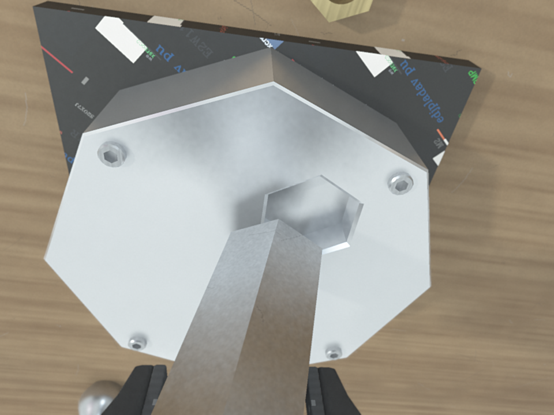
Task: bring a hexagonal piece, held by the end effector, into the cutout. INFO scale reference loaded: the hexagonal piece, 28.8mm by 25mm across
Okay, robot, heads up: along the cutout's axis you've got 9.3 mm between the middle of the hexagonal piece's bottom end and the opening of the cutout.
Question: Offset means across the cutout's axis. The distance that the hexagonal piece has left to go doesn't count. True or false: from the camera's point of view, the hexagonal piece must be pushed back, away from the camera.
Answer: False
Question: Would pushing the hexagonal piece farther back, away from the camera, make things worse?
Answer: Yes
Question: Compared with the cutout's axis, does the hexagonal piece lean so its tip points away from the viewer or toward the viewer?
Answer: away
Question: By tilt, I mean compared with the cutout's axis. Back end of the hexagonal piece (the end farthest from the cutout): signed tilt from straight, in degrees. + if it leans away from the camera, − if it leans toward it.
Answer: -3°
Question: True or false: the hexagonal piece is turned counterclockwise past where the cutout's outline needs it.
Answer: True
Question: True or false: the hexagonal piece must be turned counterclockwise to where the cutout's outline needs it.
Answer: False
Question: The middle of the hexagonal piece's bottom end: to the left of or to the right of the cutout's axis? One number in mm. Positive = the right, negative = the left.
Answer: -11
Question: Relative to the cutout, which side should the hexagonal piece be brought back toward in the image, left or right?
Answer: Right
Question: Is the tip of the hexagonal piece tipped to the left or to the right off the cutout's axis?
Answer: right
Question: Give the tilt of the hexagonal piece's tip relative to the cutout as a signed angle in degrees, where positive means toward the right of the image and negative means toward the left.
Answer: +12°
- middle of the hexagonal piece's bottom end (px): (273, 259)
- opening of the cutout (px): (309, 221)
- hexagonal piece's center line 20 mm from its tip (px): (258, 316)
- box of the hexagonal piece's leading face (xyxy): [230, 220, 321, 293]
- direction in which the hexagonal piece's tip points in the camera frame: [0.17, -0.56, 0.81]
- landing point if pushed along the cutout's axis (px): (273, 237)
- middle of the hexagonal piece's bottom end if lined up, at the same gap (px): (313, 243)
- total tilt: 12 degrees
